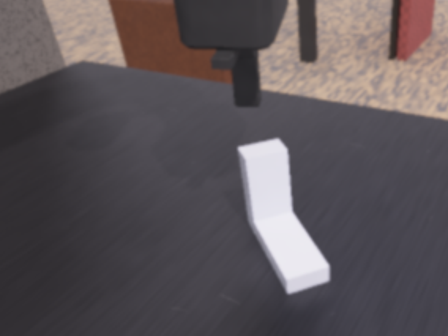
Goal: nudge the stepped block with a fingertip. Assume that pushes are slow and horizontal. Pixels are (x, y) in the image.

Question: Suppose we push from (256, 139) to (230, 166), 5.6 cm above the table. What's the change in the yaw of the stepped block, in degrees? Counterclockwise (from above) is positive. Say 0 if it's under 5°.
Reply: 27
